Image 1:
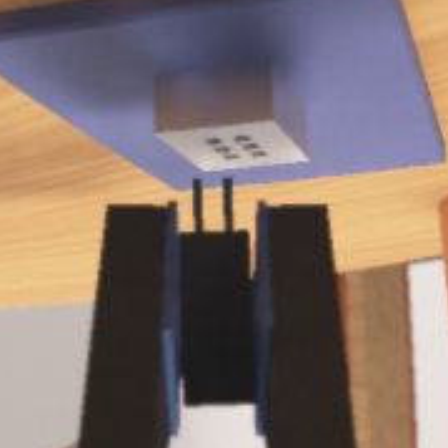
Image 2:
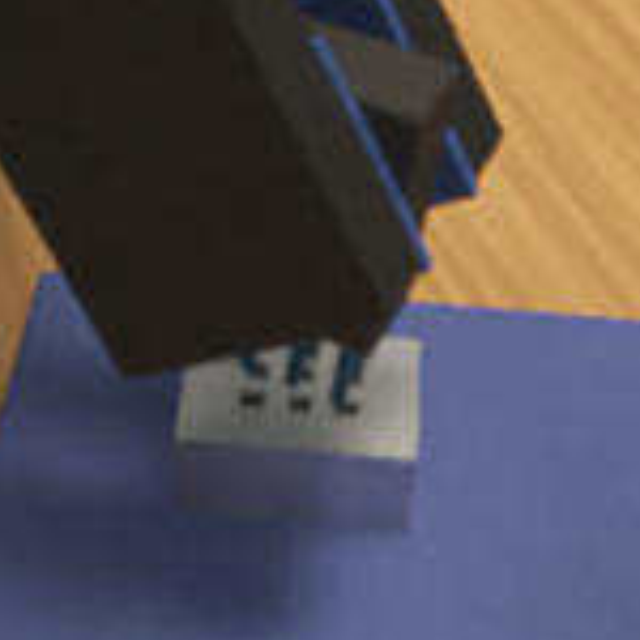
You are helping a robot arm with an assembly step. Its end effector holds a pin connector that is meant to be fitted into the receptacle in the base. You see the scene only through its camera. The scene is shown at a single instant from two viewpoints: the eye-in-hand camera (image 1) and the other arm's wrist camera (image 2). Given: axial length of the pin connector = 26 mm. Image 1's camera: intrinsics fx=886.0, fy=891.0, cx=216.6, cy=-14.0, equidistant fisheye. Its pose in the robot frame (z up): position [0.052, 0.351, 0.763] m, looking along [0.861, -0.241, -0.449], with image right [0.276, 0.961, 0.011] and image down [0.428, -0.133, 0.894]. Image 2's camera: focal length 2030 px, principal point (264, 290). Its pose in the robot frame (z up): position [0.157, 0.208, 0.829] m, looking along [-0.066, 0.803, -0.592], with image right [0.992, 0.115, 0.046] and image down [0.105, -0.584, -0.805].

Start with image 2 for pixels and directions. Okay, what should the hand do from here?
Swing the pin connector's tail end 5.1° left, pivoting on its tip. Turn it 18.3° counterclockwise, as seen from its tail end. Shift the pin connector 3 mm farther from the camera. Then push it straight in.
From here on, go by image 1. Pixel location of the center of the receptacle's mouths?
(235, 148)
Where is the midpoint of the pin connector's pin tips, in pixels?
(212, 183)
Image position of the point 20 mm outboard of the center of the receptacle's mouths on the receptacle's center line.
(238, 316)
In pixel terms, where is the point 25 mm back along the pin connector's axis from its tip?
(219, 395)
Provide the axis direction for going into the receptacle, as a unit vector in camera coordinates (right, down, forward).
[-0.01, -0.89, 0.45]
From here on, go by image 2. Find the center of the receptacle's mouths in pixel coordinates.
(301, 388)
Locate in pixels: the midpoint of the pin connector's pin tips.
(301, 369)
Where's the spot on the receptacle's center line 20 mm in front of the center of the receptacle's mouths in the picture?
(317, 162)
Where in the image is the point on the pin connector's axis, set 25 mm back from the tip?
(357, 74)
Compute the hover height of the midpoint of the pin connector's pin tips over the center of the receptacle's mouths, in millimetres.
4 mm
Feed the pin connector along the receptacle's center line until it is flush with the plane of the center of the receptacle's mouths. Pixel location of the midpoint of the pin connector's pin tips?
(298, 413)
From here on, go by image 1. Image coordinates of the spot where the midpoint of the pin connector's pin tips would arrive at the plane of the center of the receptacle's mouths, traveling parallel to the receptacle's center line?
(211, 150)
